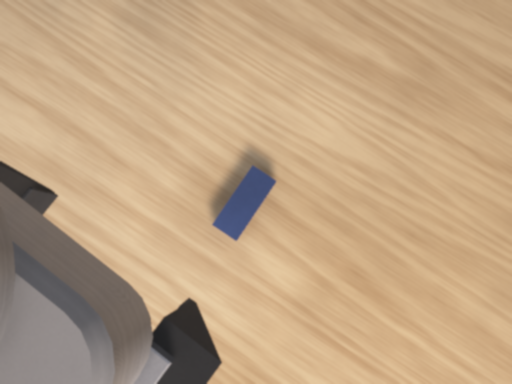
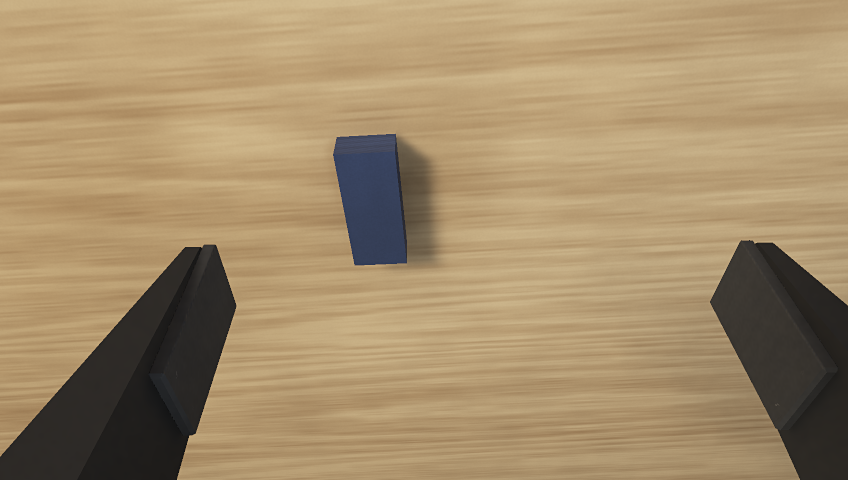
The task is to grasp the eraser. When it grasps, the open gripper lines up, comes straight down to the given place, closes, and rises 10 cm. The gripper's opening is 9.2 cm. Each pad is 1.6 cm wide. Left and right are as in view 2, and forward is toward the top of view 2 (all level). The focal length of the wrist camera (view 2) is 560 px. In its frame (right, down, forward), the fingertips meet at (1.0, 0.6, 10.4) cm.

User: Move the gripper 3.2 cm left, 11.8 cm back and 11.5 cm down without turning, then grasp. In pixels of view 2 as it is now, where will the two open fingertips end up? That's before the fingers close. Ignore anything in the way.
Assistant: (278, 279) and (470, 277)

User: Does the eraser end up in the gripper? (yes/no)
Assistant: no
